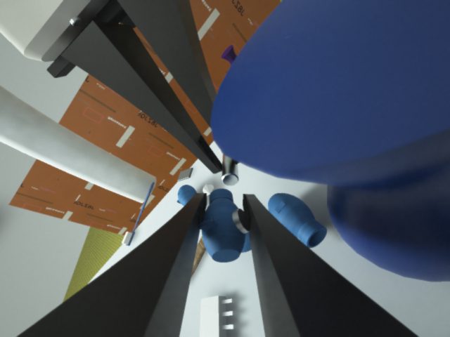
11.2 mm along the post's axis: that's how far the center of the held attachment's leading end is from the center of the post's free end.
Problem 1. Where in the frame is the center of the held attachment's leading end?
(220, 196)

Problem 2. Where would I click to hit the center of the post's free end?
(230, 180)

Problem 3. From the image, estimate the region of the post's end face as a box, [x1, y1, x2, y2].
[222, 174, 237, 185]

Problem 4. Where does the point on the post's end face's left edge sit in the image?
(222, 180)

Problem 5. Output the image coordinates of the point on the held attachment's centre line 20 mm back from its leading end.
(222, 220)

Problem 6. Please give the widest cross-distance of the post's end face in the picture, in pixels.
15 px

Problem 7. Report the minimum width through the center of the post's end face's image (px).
11 px

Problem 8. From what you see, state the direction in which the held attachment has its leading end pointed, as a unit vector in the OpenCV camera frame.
[-0.08, -0.63, 0.77]

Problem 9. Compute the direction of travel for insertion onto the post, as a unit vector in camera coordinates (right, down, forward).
[0.01, -0.63, 0.78]

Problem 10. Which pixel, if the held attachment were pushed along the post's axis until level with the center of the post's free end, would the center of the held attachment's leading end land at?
(221, 185)

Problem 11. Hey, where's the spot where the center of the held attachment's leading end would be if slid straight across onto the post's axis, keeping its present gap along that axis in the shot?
(230, 191)

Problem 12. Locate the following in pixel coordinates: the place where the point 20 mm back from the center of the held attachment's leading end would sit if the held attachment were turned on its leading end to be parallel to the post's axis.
(219, 220)

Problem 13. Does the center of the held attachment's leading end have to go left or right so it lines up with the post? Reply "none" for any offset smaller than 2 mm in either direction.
right

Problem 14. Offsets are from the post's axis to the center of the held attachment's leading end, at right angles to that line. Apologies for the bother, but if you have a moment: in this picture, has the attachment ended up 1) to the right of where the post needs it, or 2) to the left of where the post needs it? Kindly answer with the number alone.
2

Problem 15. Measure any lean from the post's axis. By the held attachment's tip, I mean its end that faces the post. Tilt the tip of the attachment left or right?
Right

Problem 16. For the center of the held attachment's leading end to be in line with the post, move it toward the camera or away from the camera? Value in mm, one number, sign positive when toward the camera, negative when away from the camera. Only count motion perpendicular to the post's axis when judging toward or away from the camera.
5.5

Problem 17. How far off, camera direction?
5.5 mm too far from the camera.

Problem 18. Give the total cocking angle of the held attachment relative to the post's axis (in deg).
5°
